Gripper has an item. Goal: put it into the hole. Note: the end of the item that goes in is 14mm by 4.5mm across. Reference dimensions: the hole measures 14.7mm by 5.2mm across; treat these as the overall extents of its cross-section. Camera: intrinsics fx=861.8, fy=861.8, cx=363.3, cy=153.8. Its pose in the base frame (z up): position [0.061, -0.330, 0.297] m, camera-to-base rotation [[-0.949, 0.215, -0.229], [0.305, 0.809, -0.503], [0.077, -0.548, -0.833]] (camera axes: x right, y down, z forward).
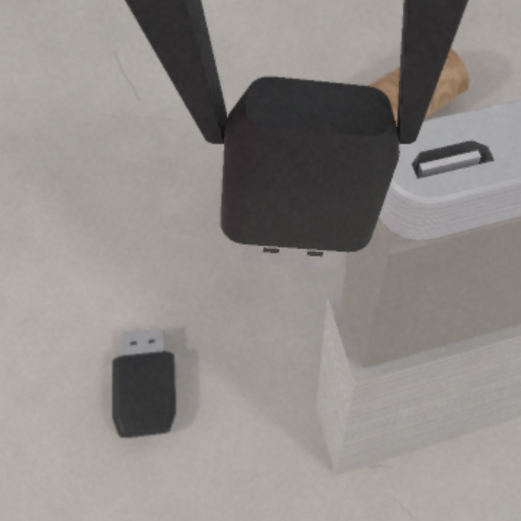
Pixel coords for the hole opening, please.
[451, 157]
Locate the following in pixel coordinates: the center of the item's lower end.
[291, 252]
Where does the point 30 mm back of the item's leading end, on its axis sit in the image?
[314, 130]
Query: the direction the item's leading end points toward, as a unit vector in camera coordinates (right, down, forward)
[-0.16, 0.57, 0.81]
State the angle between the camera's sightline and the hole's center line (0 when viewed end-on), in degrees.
34.6°
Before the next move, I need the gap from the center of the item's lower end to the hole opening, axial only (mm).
13.0 mm
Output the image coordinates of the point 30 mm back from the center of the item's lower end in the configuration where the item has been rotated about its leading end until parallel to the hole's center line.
[292, 135]
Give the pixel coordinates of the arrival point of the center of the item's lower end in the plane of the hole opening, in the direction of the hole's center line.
[290, 289]
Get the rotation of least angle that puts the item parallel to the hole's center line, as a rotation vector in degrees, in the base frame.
[0, 5, 0]
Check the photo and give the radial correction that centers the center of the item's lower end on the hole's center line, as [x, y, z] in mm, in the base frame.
[-33.9, -16.7, 0.0]
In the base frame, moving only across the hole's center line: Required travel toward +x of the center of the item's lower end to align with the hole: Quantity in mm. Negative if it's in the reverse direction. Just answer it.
-33.9
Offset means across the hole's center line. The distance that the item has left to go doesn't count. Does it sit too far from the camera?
No.
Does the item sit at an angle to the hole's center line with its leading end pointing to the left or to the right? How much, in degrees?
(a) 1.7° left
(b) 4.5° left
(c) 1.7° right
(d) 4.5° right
b
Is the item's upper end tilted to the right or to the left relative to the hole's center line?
right
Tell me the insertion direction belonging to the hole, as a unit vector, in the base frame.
[0.00, 0.00, -1.00]
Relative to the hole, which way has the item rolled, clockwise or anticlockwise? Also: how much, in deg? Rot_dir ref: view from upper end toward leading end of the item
clockwise, 17.7°
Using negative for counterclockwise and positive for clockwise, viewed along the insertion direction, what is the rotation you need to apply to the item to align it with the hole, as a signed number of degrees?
-17.7°
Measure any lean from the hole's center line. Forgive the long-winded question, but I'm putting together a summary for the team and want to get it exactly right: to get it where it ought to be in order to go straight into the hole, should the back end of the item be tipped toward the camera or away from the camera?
Toward
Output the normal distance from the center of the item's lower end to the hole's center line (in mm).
37.8 mm
